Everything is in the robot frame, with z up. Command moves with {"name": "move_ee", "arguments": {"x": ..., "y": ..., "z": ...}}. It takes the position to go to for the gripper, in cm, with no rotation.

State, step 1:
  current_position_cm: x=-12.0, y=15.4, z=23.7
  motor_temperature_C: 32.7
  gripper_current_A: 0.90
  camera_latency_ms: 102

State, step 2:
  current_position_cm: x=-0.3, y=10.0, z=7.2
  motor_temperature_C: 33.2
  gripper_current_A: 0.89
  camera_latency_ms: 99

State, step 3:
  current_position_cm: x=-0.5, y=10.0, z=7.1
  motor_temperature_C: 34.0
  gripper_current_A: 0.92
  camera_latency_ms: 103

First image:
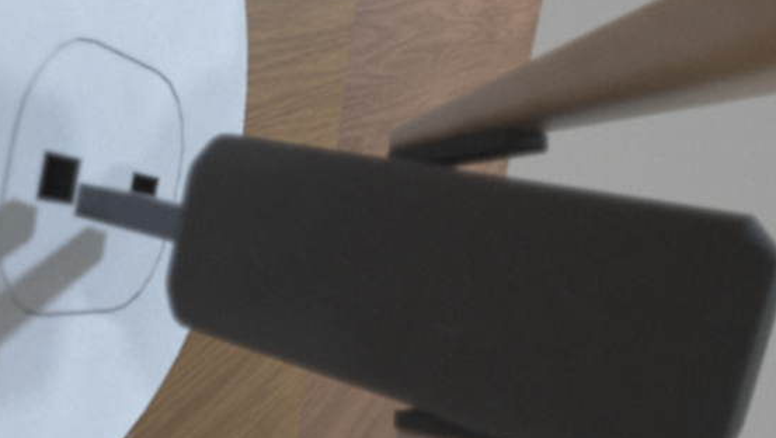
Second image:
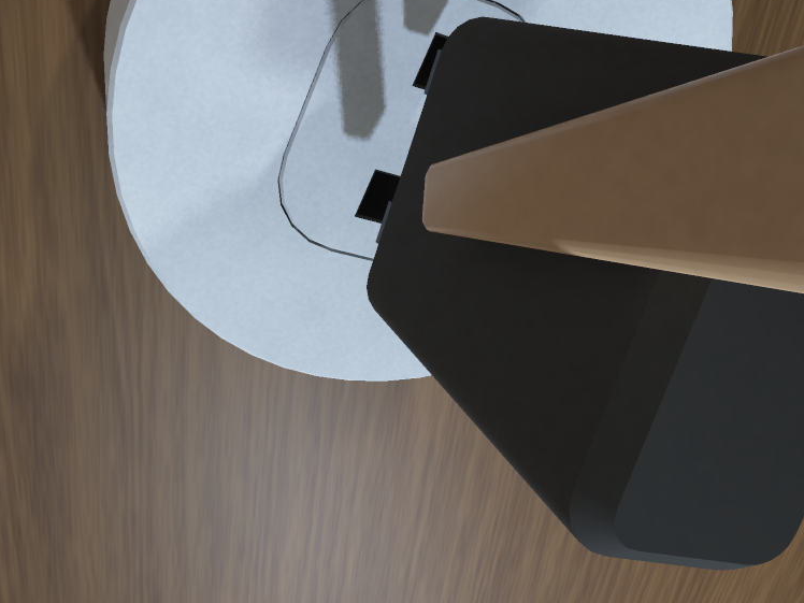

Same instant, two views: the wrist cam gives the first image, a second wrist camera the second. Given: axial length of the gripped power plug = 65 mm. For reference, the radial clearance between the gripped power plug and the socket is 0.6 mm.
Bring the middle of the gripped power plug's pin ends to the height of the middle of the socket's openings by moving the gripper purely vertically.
{"name": "move_ee", "arguments": {"x": -0.5, "y": 10.0, "z": 6.4}}
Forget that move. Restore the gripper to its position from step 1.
{"name": "move_ee", "arguments": {"x": -12.0, "y": 15.4, "z": 23.7}}
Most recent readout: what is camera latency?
103 ms
